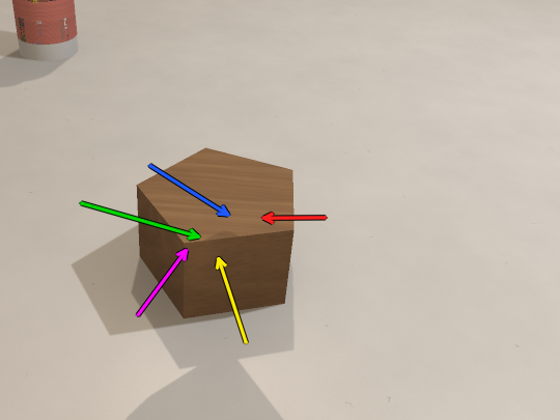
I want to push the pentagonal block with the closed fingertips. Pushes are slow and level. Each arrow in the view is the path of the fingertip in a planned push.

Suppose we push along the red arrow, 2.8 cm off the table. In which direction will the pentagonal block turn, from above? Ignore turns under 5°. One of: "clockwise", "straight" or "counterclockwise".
straight
